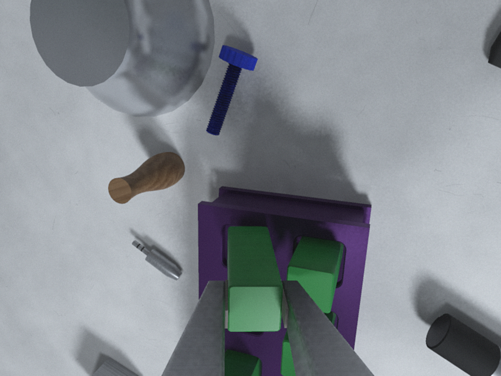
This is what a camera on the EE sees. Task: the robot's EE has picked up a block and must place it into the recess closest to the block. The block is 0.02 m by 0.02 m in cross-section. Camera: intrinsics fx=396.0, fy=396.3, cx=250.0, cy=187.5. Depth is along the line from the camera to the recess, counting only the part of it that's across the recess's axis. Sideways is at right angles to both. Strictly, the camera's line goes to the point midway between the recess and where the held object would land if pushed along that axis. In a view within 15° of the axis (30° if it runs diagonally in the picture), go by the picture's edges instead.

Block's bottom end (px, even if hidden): [247, 244]
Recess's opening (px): [243, 249]
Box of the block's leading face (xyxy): [228, 226, 266, 261]
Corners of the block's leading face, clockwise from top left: [229, 226], [266, 227], [265, 261], [228, 261]
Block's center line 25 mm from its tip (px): [250, 268]
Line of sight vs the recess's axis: 31°
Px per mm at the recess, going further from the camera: 1.7
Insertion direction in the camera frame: [0.30, -0.27, 0.91]
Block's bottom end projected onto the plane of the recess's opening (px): [249, 241]
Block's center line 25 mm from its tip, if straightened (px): [230, 267]
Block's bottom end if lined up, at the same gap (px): [241, 252]
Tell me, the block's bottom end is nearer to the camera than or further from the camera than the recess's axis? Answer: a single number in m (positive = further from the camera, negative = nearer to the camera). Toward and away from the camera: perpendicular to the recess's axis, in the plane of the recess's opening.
-0.006
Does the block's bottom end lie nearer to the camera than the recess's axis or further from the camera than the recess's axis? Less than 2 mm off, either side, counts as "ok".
Nearer
